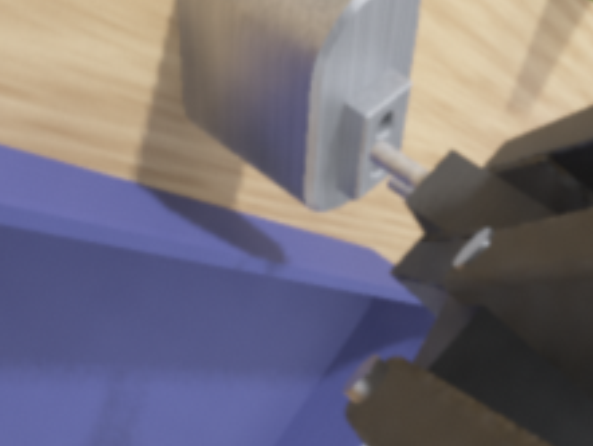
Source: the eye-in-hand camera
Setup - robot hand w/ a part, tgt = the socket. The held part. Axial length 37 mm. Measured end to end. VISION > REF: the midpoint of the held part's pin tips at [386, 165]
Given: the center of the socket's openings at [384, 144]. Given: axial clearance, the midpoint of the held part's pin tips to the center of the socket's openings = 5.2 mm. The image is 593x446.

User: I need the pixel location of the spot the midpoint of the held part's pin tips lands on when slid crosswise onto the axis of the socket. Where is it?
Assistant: [413, 163]
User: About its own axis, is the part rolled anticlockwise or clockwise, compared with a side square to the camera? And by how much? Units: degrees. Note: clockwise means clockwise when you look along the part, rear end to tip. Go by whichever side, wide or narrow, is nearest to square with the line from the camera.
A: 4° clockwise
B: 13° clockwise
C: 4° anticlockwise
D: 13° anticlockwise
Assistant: B
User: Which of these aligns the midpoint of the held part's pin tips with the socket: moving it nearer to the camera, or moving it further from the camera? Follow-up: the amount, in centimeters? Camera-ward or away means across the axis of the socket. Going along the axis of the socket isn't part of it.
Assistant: 0.72 cm further
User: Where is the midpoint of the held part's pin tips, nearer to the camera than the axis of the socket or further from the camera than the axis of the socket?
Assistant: nearer
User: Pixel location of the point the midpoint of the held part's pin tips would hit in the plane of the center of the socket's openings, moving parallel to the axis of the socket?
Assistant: [357, 146]
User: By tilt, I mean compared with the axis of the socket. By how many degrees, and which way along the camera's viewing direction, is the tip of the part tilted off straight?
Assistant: 9° away from the camera
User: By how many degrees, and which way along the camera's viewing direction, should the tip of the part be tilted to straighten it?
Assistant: 9° toward the camera
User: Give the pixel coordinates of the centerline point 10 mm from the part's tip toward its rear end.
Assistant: [440, 202]
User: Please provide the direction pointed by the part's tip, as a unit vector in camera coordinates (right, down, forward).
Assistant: [-0.58, -0.53, 0.62]
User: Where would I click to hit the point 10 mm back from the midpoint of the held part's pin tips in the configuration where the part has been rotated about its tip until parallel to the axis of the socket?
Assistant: [445, 205]
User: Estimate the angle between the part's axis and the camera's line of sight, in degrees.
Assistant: 58
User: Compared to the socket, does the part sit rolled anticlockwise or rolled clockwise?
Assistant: anticlockwise
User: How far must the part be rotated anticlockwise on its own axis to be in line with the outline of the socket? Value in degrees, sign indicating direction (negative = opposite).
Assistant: -25
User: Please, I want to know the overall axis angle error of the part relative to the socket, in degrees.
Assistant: 9
